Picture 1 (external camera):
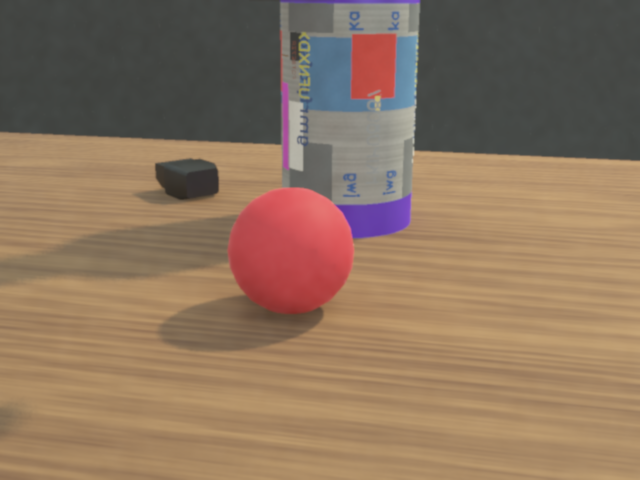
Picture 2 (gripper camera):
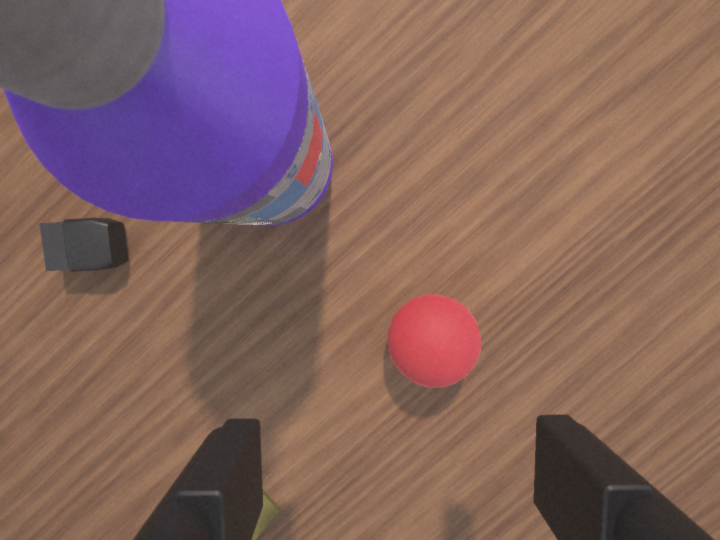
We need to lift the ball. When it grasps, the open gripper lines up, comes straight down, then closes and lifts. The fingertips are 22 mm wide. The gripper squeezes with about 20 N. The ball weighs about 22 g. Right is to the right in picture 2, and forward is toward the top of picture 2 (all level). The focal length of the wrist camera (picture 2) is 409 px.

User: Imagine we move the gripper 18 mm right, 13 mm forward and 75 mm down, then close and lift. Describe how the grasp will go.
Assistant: It's held firmly, and lifts cleanly.

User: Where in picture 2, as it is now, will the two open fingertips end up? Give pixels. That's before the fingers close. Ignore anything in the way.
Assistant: (340, 339) and (502, 337)
